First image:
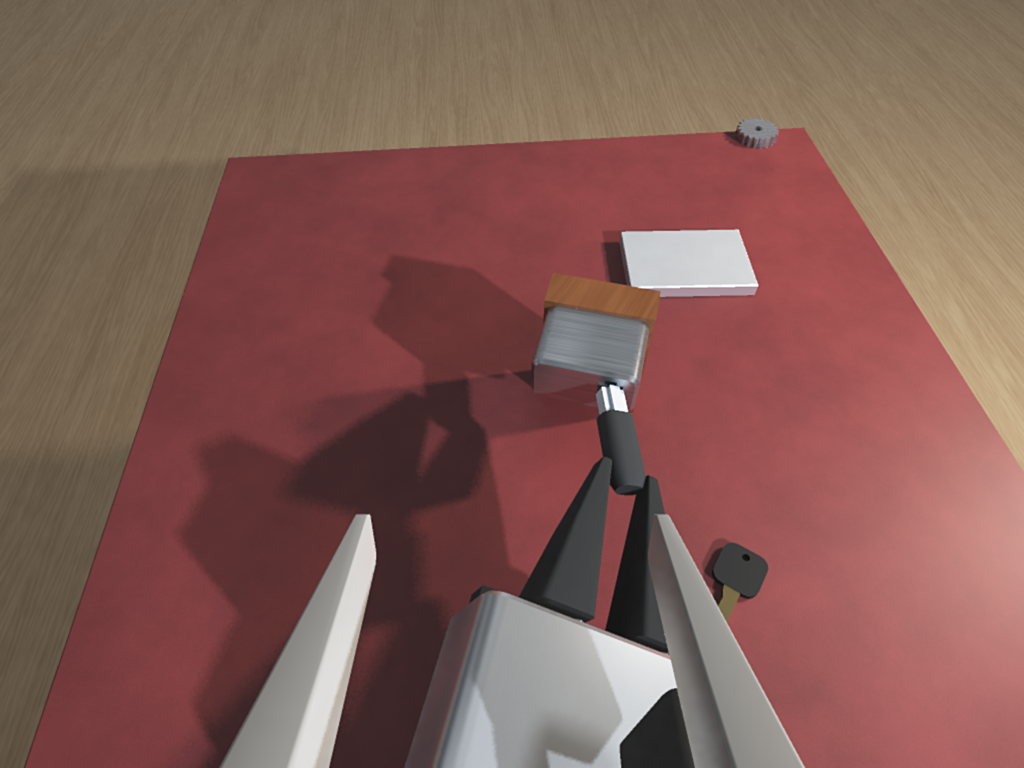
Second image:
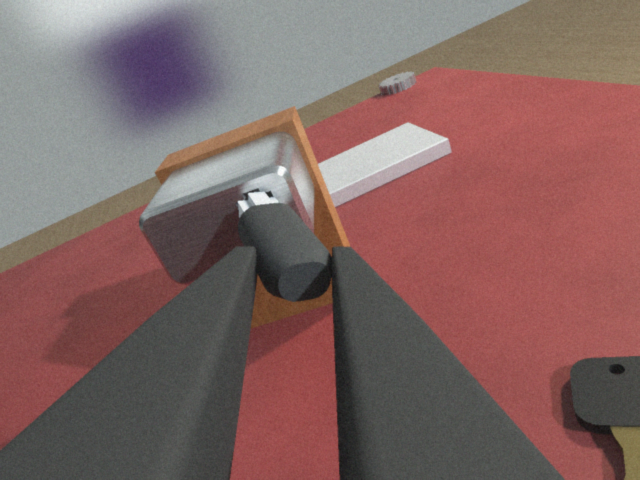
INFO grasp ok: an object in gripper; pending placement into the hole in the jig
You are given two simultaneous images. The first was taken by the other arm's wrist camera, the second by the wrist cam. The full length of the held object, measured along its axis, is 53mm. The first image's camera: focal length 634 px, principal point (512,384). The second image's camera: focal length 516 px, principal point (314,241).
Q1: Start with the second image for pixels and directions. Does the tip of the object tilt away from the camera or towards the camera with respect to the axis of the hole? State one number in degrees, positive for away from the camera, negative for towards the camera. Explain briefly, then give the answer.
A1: Tip at (256,209)
50 mm back along its center line: (301,275)
If it were straight, that would be at (235,299)
The difference has a component of 31.3 px towards the camera
At about 3.65 px/mm, that's 31.3 / 3.65 = 8.6 mm
Its back end leans asin(8.6 / 50) = 10° that way, so its tip points away from the camera
Final answer: +10

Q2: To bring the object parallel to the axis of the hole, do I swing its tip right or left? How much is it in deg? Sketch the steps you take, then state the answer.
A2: Tip at (256,209)
50 mm back along its center line: (301,275)
If it were straight, that would be at (235,299)
The difference has a component of 58.0 px right
At about 4.35 px/mm, that's 58.0 / 4.35 = 13.3 mm
Its back end leans asin(13.3 / 50) = 15° that way, so its tip points left
Final answer: 15 degrees right

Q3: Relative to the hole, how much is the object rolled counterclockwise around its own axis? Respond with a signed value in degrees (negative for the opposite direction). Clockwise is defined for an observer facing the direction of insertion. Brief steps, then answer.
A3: Across its tip, its midline runs from (238,211) to (274,206)
Matched to the hole, that would run from (240,217) to (273,200)
So it's rolled about 21° clockwise
Final answer: -21

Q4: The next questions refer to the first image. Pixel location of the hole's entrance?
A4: (609,388)

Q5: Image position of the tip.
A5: (609,391)

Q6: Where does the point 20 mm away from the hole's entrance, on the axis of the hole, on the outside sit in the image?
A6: (603,421)

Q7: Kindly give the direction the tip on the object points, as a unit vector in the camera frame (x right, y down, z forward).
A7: [-0.07, -0.81, 0.59]

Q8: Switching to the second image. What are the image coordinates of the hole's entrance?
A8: (257,206)

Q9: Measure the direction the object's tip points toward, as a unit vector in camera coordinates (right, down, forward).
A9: [-0.30, -0.36, 0.88]

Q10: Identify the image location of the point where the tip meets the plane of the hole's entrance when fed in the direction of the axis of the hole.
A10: (257,206)

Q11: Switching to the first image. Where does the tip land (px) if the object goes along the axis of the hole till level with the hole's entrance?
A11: (610,388)

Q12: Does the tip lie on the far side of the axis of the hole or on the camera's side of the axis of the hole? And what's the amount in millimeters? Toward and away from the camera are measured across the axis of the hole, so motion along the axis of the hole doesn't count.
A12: 0.2 mm to the camera's side

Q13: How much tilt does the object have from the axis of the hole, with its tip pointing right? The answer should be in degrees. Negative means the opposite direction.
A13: -18

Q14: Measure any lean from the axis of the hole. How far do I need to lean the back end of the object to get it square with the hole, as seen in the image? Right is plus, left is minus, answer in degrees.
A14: -18°
